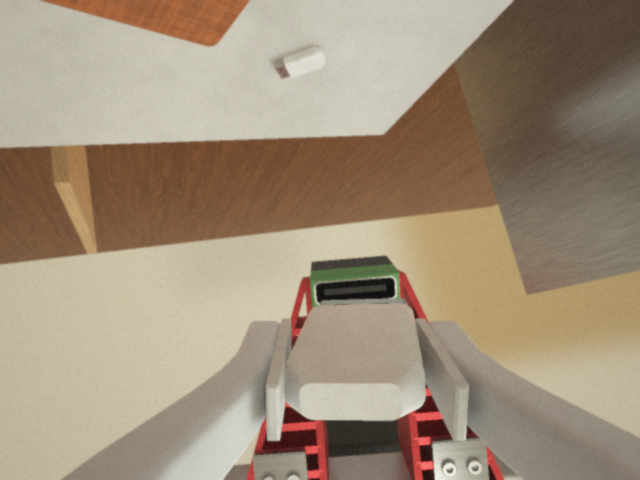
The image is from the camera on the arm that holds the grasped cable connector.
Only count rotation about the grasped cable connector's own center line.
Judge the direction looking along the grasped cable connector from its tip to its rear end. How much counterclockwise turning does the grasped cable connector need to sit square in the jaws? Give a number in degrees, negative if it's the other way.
4
